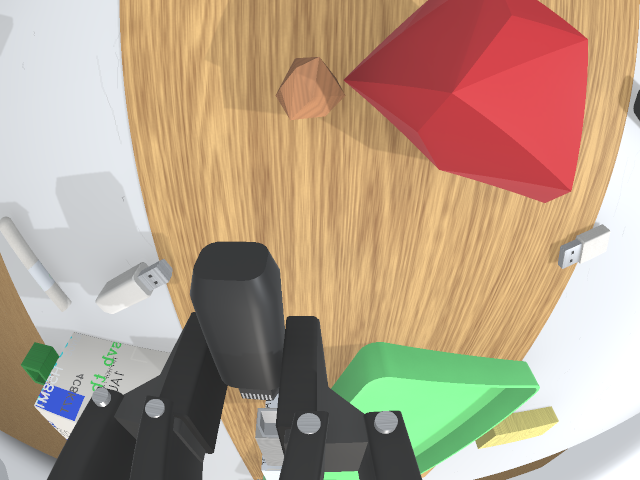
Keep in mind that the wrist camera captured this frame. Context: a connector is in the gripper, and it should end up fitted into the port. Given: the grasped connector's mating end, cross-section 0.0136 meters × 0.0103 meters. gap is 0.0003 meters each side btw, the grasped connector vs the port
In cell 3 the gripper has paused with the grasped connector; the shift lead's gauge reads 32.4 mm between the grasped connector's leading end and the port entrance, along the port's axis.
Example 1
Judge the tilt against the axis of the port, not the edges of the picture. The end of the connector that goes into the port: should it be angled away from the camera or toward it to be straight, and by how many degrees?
Toward the camera, 3°
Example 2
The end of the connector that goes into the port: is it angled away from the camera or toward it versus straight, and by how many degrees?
Away from the camera, 3°
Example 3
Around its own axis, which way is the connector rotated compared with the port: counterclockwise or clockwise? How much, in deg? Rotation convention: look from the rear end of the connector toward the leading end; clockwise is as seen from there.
clockwise, 2 deg
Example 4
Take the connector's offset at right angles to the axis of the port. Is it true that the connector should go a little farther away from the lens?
Yes
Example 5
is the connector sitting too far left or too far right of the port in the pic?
too far left
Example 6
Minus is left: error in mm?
-2.9 mm
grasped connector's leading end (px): (259, 385)
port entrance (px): (277, 422)
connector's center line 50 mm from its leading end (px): (231, 260)
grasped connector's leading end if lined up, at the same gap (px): (267, 379)
